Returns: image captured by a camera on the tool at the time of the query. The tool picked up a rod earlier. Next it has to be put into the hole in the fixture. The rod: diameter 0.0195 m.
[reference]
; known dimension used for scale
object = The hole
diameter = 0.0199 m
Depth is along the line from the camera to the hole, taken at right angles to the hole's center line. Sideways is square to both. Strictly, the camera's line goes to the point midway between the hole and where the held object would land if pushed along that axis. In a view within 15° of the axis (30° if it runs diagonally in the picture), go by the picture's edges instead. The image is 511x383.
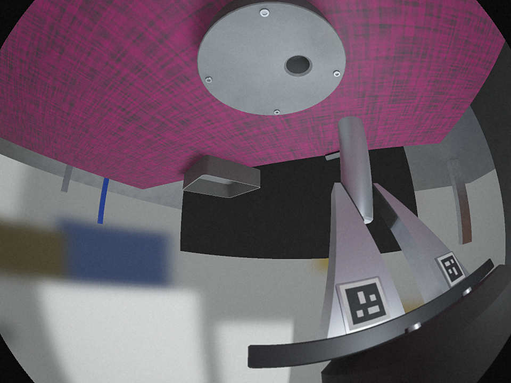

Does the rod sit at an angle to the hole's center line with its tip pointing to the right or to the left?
right
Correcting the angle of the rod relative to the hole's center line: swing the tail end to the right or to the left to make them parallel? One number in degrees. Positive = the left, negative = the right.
-6
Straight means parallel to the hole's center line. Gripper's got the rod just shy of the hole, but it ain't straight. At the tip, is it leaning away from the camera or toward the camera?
Away
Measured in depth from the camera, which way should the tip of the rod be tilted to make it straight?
Toward the camera
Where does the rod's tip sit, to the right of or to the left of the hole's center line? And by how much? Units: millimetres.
26.3 mm right
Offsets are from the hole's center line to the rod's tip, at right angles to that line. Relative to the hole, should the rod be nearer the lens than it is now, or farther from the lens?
Nearer
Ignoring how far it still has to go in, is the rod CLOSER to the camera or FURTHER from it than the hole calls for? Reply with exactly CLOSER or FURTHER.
FURTHER
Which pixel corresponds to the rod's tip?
x=350, y=123
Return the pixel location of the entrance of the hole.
x=298, y=66
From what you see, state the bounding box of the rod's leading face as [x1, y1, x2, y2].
[338, 116, 361, 131]
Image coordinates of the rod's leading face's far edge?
x=350, y=131
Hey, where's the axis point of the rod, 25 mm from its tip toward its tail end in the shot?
x=354, y=153
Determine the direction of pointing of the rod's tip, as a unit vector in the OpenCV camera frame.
[0.15, -0.94, 0.30]
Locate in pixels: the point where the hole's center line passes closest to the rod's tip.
x=309, y=115
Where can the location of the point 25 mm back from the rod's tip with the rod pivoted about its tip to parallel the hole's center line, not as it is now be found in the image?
x=358, y=155
